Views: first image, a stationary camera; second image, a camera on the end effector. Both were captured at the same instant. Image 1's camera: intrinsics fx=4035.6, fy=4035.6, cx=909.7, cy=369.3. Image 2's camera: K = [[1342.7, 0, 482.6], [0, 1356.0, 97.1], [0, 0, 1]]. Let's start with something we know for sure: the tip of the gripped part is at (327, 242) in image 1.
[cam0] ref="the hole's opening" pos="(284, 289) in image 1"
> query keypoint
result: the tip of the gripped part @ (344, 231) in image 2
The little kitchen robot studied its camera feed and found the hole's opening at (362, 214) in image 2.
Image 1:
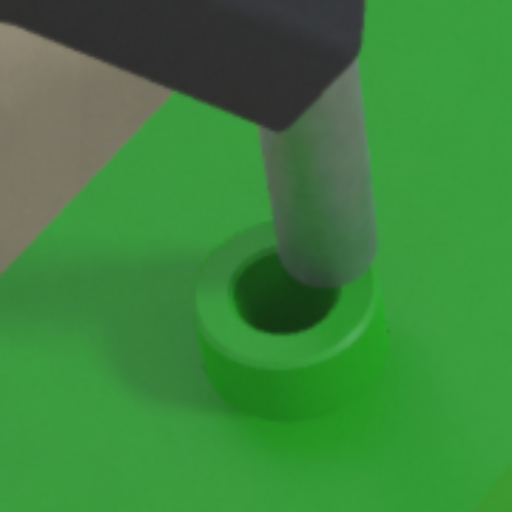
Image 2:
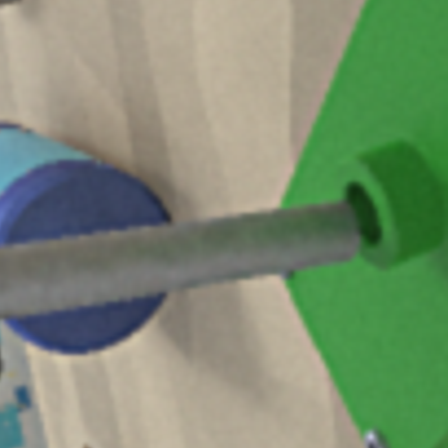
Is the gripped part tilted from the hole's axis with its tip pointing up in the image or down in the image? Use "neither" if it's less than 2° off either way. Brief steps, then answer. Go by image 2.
Tip at (344, 231)
30 mm back along its center line: (75, 271)
If it were straight, that would be at (84, 331)
The difference has a component of 58.4 px up in the image
At about 10.13 px/mm, that's 58.4 / 10.13 = 5.8 mm
Its back end leans asin(5.8 / 30) = 11° that way, so its tip points down in the image
Answer: Down
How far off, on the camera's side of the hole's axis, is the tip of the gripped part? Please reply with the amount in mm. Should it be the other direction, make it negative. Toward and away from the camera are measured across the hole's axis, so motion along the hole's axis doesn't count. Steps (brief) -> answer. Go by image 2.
Image 2: tip at (344, 231), hole at (362, 214)
Image 1: tip at (327, 242), hole at (284, 289)
Let g be the gap along the axis, d the offset away from image 2's camera, and s the offset downward in image 2
s ≈ 0.9 mm
In image 2 it looks 2.5 mm out along the axis: 0.91 g + 0.41 d = 2.5
In image 1 it looks 3.5 mm across the axis (right is positive): 0.91 d - 0.42 s = 3.5
Solving: g = 0.8 mm, d = 4.3 mm
Answer: -4.3
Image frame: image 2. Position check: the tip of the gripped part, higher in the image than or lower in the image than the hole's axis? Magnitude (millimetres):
Lower, 0.9 mm
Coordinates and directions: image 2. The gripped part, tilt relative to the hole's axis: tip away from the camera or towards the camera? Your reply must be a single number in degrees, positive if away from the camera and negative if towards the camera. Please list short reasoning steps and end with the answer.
If it were straight, the gripped part would be seen about 67° from end-on
It's seen about 63° from end-on
Its back end leans 67 - 63 = 4° towards the camera, so its tip points away from the camera
Answer: +4
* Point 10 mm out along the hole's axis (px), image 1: (267, 200)
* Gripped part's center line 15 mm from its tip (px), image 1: (314, 144)
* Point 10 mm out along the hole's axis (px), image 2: (281, 246)
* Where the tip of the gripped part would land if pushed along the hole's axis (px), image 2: (351, 228)
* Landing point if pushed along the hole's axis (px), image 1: (328, 250)
